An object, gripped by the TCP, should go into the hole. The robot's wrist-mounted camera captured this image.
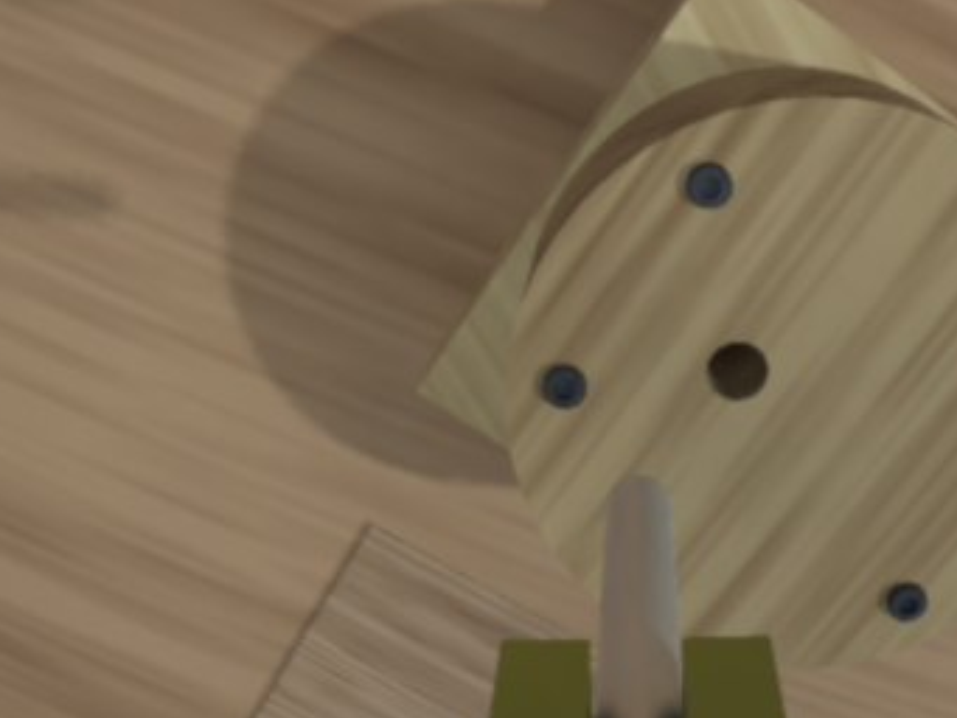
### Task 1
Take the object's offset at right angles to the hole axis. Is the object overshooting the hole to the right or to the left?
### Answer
left
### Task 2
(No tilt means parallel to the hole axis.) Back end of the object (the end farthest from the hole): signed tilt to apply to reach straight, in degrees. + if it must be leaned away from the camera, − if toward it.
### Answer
-2°
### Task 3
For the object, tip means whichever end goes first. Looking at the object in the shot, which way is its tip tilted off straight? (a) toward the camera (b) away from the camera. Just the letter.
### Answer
a
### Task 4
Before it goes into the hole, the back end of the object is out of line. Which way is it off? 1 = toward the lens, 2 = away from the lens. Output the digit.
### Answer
2
